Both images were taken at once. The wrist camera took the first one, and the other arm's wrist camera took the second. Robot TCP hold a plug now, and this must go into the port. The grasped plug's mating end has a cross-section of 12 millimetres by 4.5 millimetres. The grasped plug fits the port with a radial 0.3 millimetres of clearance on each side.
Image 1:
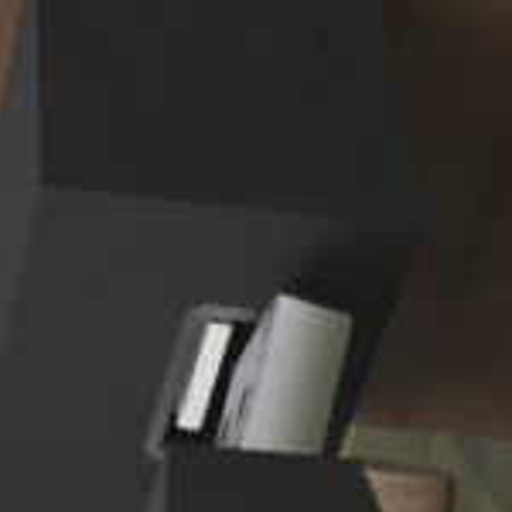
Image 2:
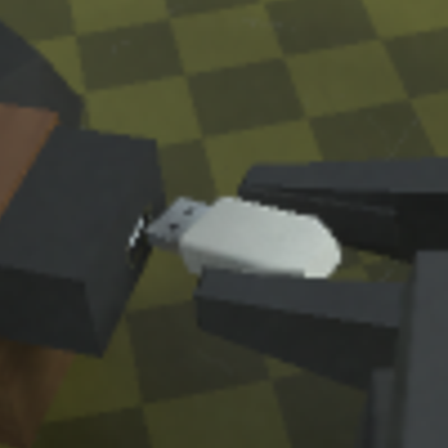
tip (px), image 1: [293, 340]
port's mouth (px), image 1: [219, 388]
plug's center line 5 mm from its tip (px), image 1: [273, 418]
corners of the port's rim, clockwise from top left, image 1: [199, 315], [282, 323], [237, 458], [158, 450]
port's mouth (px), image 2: [139, 236]
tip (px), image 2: [165, 222]
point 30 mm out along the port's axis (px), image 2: [279, 258]
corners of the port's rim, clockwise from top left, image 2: [148, 207], [151, 224], [131, 266], [127, 248]
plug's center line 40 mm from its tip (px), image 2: [312, 262]
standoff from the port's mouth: 3 mm
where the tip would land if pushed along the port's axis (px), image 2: [153, 220]
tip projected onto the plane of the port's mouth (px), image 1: [288, 307]
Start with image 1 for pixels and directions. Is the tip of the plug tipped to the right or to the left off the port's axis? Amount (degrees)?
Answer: right, 19°
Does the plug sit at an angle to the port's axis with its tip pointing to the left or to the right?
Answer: right
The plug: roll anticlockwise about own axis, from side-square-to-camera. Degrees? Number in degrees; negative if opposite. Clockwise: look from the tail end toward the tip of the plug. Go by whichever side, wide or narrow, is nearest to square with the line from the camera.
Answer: -7
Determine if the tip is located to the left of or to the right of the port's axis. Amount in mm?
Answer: right, 5 mm
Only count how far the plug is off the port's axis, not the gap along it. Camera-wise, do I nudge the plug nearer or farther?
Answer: farther
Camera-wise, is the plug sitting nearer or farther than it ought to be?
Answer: nearer
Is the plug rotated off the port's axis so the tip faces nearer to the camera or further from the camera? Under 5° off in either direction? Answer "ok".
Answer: nearer
